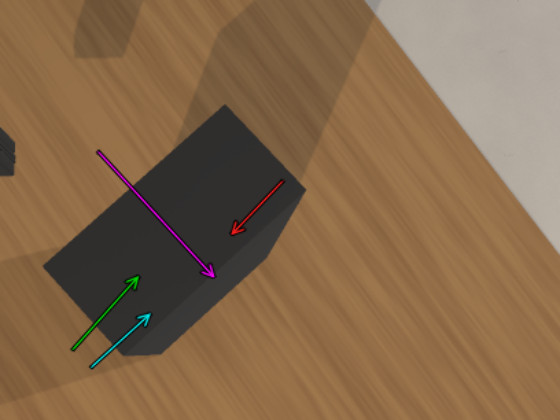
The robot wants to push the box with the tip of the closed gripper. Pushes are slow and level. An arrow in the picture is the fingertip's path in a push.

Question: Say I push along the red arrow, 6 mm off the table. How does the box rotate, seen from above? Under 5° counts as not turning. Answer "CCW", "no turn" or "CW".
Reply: no turn
